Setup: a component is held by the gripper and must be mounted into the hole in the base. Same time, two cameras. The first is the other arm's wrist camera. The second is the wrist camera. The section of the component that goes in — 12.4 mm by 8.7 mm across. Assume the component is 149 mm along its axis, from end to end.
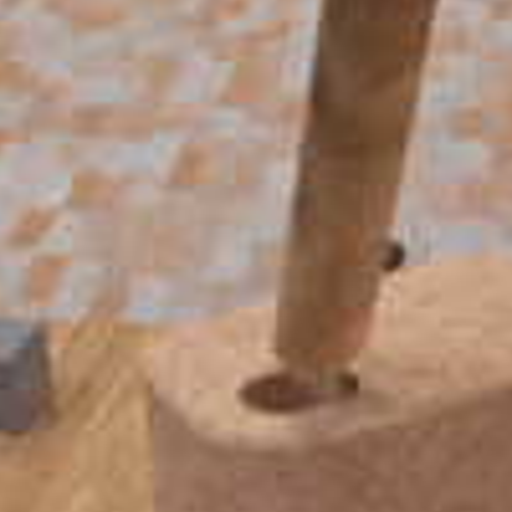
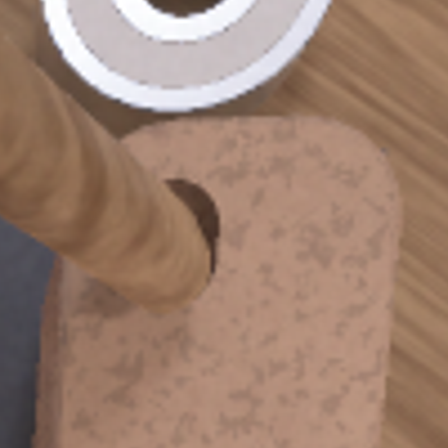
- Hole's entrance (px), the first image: [299, 388]
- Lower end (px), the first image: [316, 364]
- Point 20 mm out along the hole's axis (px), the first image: [291, 221]
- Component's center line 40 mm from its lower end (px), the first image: [367, 77]
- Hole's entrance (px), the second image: [169, 245]
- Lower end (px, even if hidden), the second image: [171, 263]
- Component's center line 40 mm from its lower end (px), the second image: [48, 167]
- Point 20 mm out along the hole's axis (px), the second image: [196, 197]
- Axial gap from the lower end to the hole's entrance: 2 mm
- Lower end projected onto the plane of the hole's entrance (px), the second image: [168, 267]
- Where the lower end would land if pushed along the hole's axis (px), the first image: [317, 383]
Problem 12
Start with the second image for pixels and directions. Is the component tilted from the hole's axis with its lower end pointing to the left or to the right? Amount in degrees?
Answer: Right, 22°
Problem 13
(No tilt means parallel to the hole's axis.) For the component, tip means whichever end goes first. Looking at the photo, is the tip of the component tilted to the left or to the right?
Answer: To the right.
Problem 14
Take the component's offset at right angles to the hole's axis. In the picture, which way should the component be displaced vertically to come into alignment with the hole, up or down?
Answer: Up
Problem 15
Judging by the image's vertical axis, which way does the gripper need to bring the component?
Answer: Up
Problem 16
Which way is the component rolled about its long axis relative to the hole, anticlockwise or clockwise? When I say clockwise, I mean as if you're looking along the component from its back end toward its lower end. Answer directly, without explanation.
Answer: Anticlockwise
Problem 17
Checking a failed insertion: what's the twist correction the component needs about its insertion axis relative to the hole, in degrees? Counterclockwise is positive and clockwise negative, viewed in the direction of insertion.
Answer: -27°
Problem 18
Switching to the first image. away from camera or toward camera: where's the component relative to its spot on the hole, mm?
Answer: away from camera, 1 mm
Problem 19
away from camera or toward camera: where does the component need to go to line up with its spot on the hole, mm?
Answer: toward camera, 1 mm
